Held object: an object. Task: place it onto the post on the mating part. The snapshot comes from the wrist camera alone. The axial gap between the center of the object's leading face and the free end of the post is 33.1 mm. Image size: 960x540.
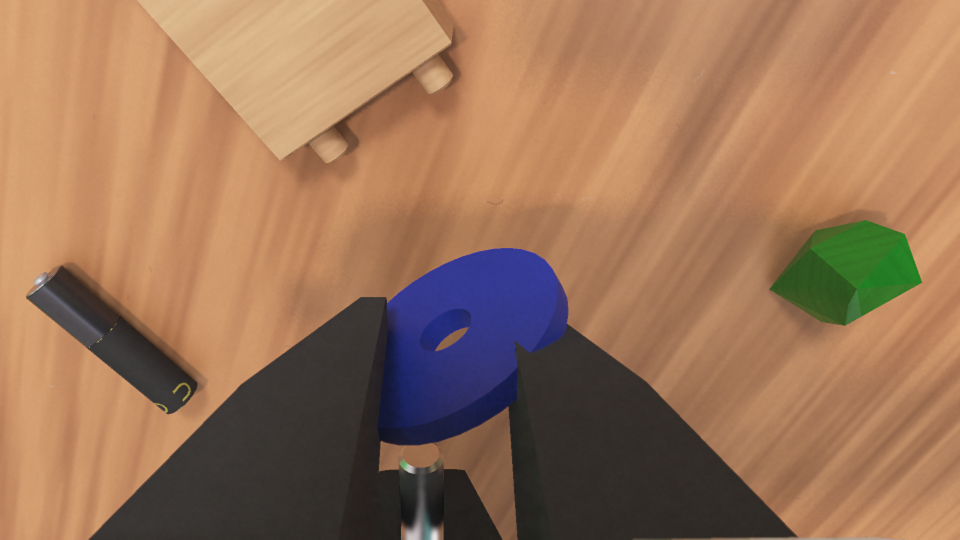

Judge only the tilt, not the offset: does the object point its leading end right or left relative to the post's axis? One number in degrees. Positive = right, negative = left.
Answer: 29

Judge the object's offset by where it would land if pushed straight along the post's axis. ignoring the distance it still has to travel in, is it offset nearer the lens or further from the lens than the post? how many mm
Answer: nearer the lens, 7 mm

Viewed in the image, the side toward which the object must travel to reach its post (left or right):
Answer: Left
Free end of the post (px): (421, 453)
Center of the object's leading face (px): (458, 347)
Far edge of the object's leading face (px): (455, 281)
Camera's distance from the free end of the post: 16.0 cm
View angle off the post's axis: 43 degrees
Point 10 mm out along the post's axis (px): (420, 418)
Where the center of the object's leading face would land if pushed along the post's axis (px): (456, 478)
